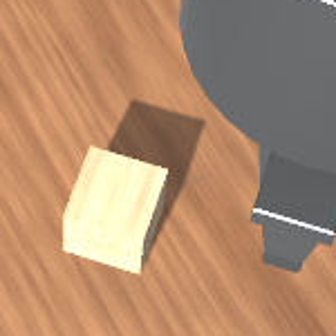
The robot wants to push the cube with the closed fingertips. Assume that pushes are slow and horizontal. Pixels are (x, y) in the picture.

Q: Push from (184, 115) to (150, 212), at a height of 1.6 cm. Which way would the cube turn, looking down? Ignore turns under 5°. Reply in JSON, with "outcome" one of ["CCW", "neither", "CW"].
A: {"outcome": "CW"}
